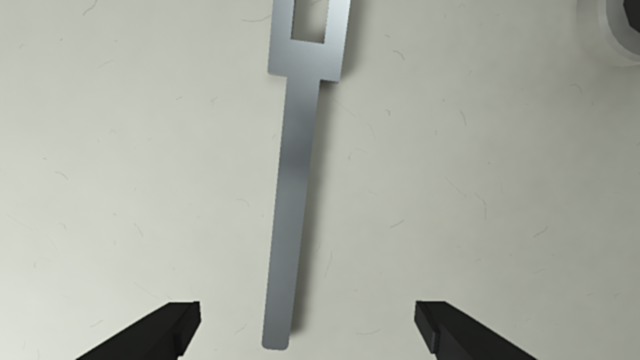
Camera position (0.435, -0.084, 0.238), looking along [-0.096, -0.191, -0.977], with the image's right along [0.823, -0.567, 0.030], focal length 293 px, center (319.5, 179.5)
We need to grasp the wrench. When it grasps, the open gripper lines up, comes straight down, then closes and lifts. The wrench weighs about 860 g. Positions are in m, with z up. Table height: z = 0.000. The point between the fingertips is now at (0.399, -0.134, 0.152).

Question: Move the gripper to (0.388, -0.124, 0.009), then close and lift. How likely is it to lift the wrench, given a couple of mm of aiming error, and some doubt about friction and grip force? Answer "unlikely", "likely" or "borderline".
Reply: borderline

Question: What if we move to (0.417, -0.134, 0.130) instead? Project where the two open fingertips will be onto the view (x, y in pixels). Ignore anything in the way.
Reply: (257, 250) and (432, 250)

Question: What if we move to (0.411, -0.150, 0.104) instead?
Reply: (276, 256) and (416, 256)

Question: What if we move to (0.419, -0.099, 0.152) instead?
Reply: (177, 191) and (411, 193)
